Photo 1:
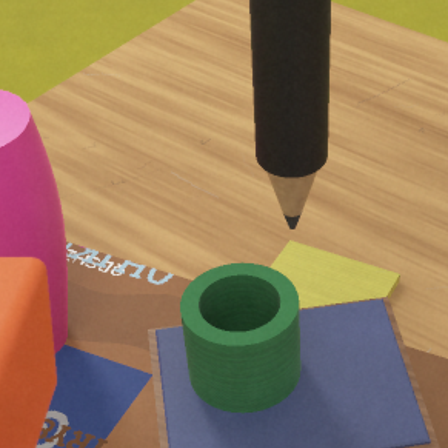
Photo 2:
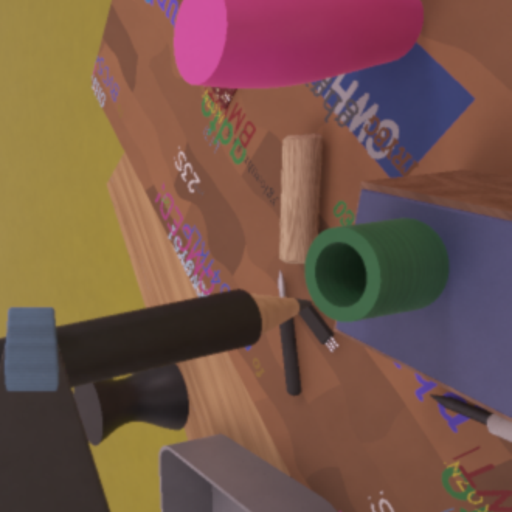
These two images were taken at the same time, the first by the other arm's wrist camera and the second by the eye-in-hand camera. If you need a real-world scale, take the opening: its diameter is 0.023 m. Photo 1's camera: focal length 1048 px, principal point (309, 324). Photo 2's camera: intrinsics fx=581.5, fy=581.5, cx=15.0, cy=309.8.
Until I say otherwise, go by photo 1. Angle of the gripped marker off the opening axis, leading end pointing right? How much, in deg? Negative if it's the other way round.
-0.7

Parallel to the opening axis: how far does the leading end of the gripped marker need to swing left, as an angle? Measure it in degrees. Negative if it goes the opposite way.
-0.7

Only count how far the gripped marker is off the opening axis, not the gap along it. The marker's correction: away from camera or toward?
Toward the camera.

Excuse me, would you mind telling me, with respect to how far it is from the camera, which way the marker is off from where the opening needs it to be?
Too far from the camera

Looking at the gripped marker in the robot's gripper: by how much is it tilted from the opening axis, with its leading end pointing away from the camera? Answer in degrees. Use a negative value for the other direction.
2.5

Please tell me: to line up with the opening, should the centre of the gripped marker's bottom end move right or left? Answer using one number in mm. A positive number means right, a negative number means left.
-15.4

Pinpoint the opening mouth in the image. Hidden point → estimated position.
(239, 302)

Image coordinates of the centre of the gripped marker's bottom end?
(292, 227)

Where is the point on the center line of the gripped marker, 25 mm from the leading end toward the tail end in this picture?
(291, 151)

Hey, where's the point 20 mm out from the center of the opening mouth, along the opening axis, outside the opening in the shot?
(235, 248)

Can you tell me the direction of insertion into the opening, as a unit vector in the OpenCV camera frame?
[0.01, 0.70, 0.71]

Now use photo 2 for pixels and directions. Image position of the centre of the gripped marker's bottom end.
(309, 302)

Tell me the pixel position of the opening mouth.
(339, 274)

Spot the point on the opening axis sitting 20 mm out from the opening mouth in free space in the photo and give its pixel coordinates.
(290, 282)

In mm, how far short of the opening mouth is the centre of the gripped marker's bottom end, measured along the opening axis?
25.5 mm

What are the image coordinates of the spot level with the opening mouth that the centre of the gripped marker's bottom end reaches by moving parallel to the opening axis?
(375, 291)

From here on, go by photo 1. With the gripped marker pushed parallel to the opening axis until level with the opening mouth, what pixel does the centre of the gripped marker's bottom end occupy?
(294, 297)
